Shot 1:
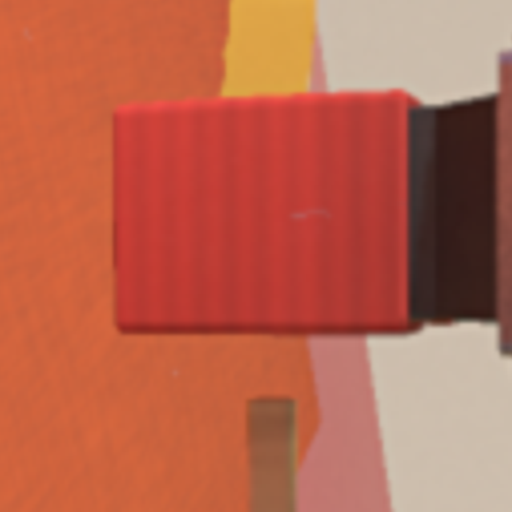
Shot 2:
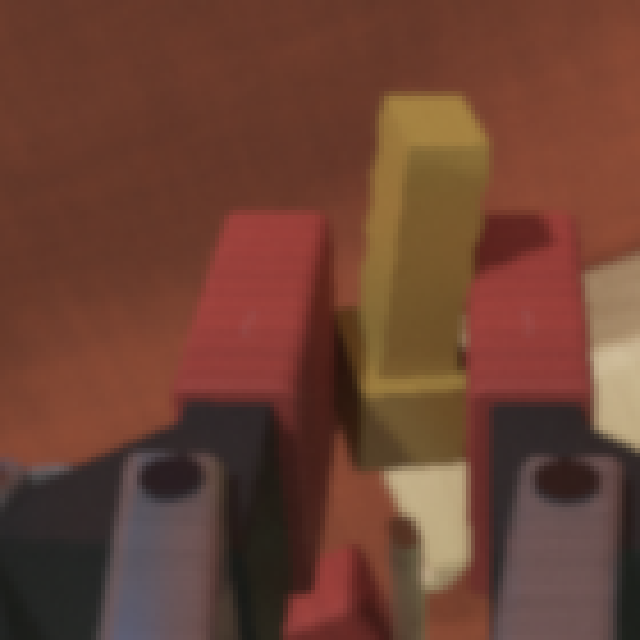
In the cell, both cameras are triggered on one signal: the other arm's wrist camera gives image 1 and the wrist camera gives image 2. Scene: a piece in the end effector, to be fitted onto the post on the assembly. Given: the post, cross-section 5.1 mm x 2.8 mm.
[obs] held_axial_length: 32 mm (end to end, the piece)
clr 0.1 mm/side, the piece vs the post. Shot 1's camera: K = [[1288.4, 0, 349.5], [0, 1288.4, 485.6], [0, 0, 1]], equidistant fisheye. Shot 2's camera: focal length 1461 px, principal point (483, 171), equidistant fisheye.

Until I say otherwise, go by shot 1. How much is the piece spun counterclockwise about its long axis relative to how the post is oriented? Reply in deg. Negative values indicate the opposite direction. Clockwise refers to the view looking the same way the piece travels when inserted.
2

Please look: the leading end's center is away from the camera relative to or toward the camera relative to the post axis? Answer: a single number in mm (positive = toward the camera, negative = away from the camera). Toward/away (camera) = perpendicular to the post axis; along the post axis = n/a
-0.2

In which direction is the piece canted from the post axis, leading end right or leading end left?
left

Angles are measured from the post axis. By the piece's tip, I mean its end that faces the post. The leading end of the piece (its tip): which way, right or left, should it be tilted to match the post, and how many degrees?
Right, 5°

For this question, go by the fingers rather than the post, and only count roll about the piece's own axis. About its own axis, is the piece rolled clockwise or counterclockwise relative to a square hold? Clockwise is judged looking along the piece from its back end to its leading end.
counterclockwise

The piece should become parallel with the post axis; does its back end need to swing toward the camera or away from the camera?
toward

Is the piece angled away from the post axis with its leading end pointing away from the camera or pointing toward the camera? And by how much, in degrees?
toward, 7°
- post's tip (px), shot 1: (271, 399)
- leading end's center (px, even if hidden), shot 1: (247, 293)
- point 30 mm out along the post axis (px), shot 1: (270, 105)
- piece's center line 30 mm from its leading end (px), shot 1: (274, 11)
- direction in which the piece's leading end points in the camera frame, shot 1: [-0.09, 1.00, 0.04]
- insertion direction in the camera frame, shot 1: [0.00, 0.99, 0.17]
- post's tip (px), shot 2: (404, 531)
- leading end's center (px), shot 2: (394, 425)
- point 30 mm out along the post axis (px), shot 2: (392, 256)
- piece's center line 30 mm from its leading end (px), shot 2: (434, 138)
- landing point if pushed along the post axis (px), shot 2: (399, 515)
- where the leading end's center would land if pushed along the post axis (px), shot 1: (248, 399)
